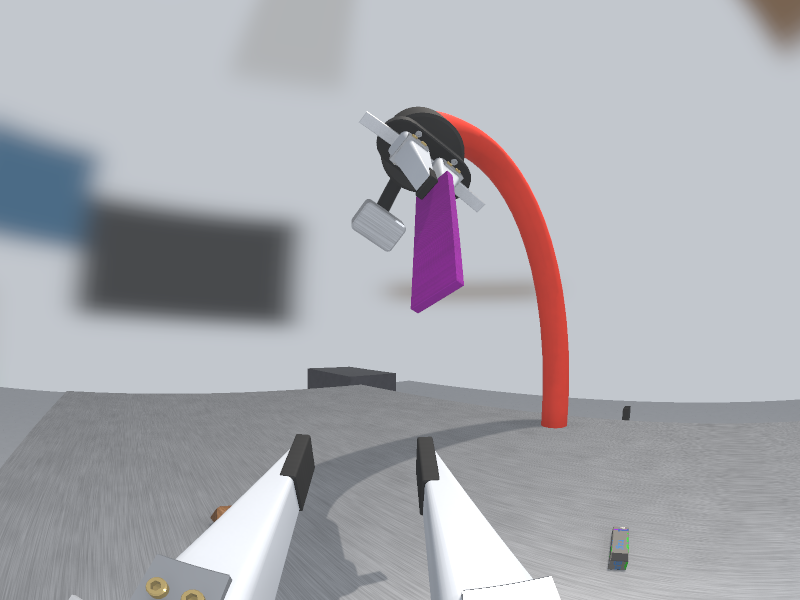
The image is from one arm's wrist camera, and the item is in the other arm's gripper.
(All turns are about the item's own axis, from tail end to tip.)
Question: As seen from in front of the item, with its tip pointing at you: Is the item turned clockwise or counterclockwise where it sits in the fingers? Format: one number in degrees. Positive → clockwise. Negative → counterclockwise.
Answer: 5
